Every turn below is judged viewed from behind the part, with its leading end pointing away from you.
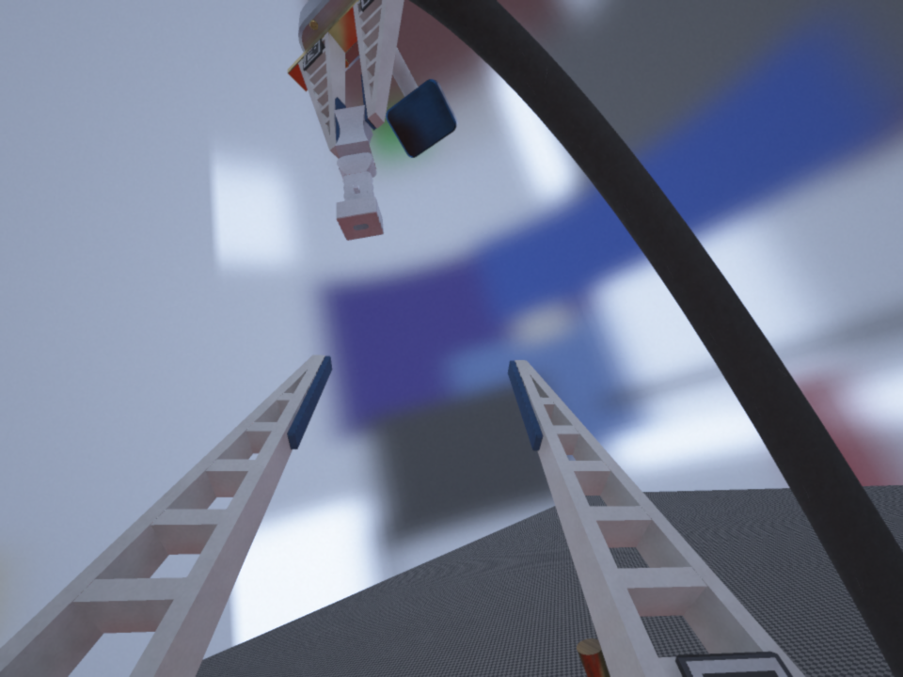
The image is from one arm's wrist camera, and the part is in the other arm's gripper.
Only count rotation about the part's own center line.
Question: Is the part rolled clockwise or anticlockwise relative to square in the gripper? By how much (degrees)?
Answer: 28 degrees anticlockwise
